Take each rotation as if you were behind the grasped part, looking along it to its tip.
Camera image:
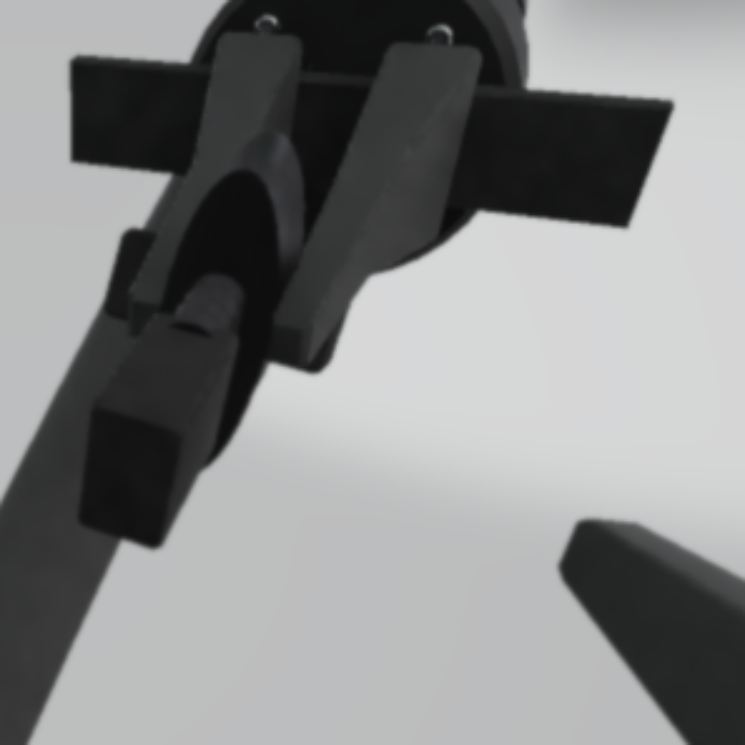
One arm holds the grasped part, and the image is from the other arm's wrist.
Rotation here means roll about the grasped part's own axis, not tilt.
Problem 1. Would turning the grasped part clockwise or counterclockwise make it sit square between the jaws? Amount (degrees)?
6° clockwise
